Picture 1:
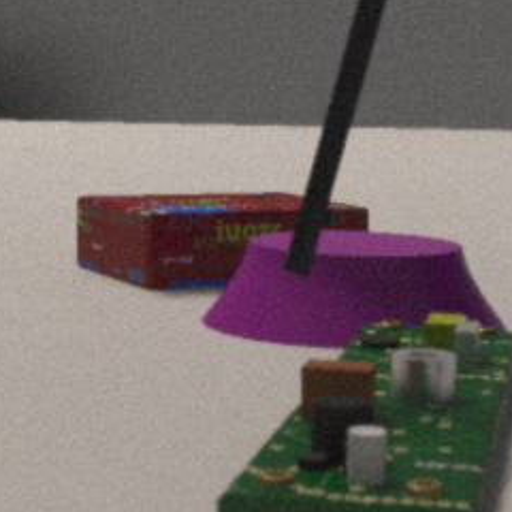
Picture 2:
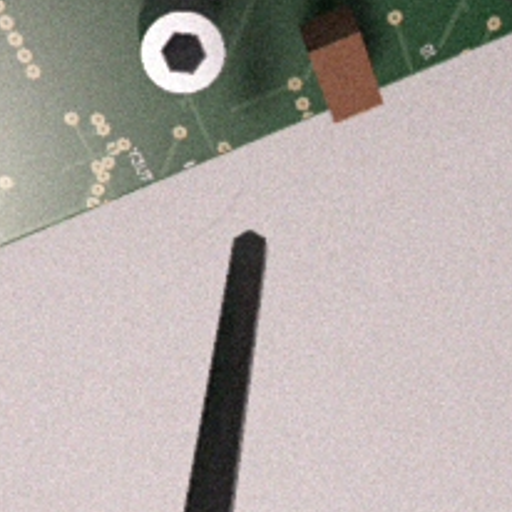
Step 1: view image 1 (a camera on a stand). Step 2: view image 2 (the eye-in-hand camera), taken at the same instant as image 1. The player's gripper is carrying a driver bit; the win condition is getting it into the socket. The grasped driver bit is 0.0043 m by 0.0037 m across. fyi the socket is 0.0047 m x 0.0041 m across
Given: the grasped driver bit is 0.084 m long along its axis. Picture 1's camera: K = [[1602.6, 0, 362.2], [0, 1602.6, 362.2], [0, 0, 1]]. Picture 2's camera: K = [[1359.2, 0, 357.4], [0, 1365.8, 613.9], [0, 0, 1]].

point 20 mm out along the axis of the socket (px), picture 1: [429, 210]
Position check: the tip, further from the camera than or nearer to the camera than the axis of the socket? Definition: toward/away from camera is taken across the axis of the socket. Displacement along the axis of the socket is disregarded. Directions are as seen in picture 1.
further
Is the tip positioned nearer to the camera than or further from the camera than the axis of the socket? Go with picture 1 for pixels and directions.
further
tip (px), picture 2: [250, 246]
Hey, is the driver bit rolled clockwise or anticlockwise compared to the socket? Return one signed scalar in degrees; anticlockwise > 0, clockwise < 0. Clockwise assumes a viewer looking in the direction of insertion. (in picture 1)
-19
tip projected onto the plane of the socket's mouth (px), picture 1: [293, 345]
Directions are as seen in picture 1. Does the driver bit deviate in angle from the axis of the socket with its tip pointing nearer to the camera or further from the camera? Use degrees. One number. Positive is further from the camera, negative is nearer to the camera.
-5
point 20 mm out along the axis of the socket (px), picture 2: [204, 147]
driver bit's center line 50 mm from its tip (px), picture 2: [213, 483]
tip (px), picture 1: [295, 273]
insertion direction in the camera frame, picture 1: [-0.03, 0.98, 0.19]
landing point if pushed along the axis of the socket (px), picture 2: [238, 198]
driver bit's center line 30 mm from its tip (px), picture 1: [354, 64]
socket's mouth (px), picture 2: [183, 53]
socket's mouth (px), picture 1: [423, 354]
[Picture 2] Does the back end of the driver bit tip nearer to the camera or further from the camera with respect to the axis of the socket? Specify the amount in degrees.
nearer, 12°
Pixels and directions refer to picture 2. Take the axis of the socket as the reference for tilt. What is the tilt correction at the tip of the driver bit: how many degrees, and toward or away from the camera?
12° toward the camera
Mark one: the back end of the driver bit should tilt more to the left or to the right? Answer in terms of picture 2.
right
